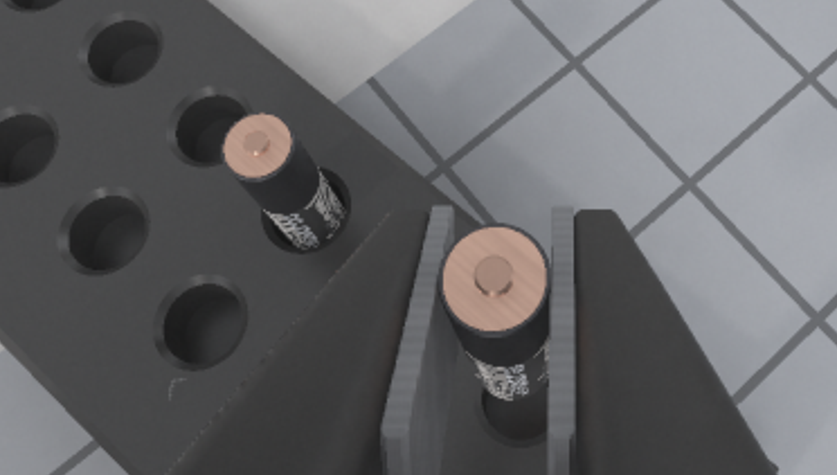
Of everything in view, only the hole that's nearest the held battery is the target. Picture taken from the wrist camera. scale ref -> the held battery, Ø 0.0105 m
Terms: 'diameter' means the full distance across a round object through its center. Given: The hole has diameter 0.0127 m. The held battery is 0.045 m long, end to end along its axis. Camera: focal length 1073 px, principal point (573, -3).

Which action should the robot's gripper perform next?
It's lined up and straight, so slide it straight in.
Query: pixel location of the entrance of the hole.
(521, 395)
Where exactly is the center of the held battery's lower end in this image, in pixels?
(513, 356)
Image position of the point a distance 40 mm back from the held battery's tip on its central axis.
(496, 287)
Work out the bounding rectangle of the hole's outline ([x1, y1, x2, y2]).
[481, 353, 562, 439]
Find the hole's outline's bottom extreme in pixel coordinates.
(520, 439)
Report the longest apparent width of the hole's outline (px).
86 px
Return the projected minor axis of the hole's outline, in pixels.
80 px
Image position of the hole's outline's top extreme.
(522, 353)
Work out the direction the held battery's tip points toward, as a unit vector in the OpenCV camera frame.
[-0.01, 0.46, 0.89]
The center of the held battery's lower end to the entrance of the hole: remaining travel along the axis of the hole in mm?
Hard to tell from nearly end-on: probably 20 to 39 mm. A look from the side would help.
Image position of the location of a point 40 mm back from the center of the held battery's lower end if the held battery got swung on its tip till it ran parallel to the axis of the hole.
(494, 288)
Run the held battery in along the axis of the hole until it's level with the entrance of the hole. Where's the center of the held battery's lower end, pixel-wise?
(523, 392)
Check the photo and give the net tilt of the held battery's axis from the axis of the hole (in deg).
0°
